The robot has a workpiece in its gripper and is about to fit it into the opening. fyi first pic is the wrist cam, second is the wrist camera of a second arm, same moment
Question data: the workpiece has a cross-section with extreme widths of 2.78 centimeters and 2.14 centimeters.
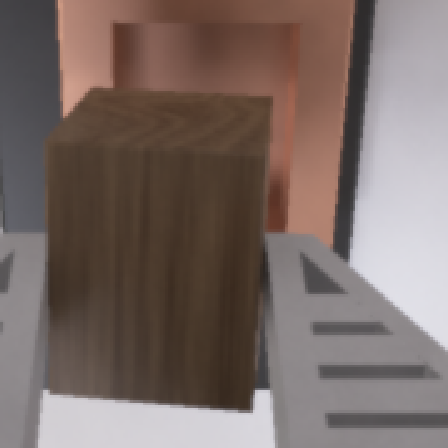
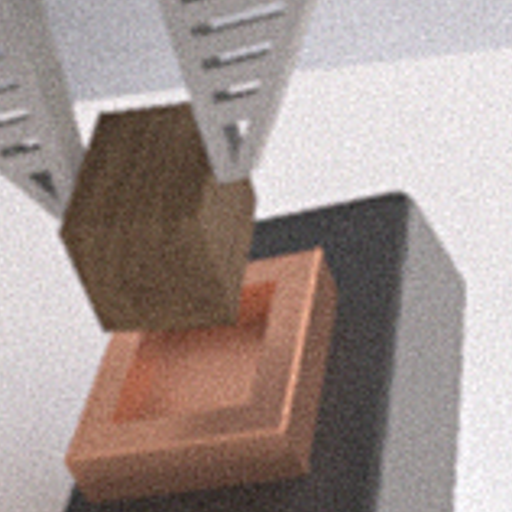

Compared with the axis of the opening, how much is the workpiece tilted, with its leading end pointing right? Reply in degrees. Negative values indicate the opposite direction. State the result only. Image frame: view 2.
-4

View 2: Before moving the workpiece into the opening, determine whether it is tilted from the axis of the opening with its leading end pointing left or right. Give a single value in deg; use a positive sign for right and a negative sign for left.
-4

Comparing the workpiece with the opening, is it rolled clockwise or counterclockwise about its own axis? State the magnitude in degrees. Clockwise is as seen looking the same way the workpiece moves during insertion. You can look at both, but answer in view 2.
0°

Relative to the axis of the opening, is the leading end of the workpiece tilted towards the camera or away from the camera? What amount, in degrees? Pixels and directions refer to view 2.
away, 11°

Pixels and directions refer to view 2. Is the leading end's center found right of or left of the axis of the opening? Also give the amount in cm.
right, 0.42 cm

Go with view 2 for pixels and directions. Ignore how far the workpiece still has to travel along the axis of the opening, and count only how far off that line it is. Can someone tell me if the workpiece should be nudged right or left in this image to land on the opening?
It should be nudged left.
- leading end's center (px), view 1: [179, 202]
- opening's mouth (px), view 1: [203, 132]
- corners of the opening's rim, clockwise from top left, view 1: [111, 21], [301, 23], [286, 232], [114, 231]
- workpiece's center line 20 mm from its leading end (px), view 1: [154, 273]
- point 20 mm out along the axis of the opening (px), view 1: [210, 204]
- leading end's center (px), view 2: [183, 265]
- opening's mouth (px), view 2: [196, 349]
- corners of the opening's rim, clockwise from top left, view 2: [151, 303], [278, 278], [248, 403], [108, 425]
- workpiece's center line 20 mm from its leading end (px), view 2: [148, 171]
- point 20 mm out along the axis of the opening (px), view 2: [149, 255]
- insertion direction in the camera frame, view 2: [0.36, 0.77, 0.53]
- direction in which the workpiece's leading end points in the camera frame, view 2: [0.24, 0.70, 0.67]
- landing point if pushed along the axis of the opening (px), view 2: [218, 337]
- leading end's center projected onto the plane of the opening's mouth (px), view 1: [177, 148]

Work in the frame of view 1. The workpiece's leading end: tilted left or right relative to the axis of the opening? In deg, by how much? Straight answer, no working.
right, 8°

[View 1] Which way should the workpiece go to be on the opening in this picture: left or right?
right

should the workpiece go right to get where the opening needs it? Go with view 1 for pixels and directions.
yes
